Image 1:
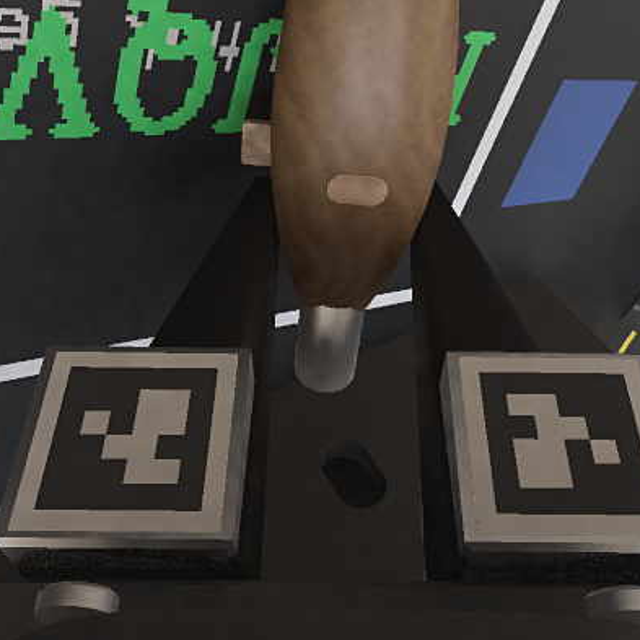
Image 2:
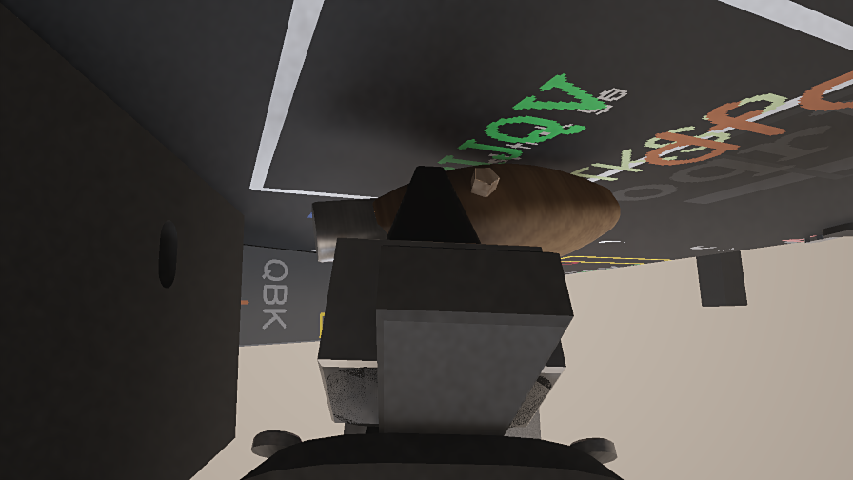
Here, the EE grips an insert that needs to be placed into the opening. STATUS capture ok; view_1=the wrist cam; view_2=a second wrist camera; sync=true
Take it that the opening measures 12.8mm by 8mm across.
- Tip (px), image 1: (324, 360)
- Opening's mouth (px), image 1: (352, 472)
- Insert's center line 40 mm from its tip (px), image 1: (362, 78)
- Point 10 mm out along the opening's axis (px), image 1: (357, 437)
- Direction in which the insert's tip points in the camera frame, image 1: [-0.11, 0.81, 0.57]
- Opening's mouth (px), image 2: (168, 254)
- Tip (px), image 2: (314, 231)
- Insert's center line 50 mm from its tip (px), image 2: (550, 212)
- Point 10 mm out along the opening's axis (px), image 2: (224, 253)
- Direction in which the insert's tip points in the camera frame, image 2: [-0.96, 0.09, -0.28]
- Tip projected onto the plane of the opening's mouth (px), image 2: (159, 231)
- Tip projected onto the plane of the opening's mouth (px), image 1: (317, 467)
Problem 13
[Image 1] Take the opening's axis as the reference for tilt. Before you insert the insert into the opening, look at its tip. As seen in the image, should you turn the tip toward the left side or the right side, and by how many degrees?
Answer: The right side, 2.7 degrees
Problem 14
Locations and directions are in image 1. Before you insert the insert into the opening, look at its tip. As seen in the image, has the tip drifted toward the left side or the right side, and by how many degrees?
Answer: The left side, 2.7 degrees
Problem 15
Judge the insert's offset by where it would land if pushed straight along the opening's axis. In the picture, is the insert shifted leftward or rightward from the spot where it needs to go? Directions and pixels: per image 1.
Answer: It's shifted leftward.
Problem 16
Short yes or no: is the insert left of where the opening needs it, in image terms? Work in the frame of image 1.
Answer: Yes
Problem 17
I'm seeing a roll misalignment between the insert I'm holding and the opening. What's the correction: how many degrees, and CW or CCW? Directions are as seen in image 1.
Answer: 30.7° CCW
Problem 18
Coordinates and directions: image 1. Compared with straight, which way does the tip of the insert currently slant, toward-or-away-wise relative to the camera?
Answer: Toward the camera
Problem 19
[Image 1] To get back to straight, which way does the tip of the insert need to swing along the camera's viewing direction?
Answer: Away from the camera
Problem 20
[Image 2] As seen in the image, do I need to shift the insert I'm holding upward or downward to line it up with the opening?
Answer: downward
